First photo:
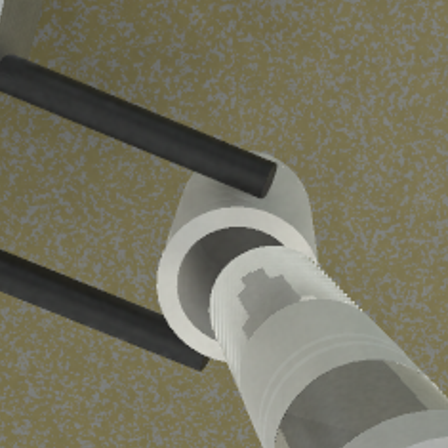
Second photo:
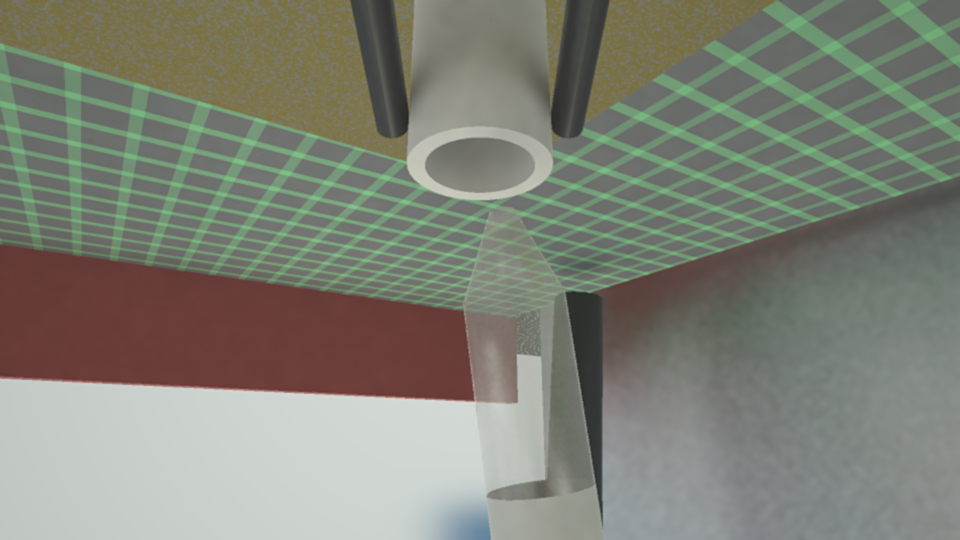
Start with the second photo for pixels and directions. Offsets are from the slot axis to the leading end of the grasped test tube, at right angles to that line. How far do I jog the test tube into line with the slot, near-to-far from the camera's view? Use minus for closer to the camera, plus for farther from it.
-2 mm
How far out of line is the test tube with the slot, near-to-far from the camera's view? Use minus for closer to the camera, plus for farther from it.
+2 mm
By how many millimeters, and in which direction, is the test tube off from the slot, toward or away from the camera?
2 mm away from the camera
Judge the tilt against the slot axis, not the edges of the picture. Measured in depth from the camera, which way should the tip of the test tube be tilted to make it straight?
Away from the camera
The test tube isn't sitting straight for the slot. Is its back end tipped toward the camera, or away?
Away
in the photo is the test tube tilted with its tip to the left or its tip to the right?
left
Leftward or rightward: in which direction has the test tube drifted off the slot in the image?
Rightward
